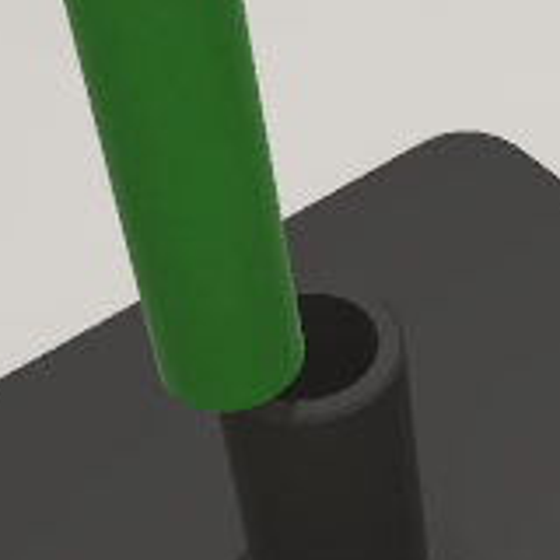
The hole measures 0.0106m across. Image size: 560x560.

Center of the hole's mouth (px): (305, 345)
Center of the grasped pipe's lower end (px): (231, 356)
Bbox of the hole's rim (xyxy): [232, 293, 379, 400]
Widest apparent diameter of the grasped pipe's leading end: 147 px
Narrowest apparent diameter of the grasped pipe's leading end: 104 px
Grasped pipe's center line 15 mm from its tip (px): (196, 194)
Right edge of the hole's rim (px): (378, 332)
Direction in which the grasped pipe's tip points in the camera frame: [0.08, 0.70, 0.71]
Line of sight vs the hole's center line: 44°
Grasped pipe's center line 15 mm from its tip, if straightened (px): (198, 194)
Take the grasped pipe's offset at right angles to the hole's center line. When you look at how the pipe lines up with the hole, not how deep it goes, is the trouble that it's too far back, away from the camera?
No
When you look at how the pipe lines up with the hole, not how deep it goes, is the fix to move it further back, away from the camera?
Yes
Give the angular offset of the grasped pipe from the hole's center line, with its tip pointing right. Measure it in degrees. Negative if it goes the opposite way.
+1
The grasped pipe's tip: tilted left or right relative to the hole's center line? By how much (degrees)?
1° right
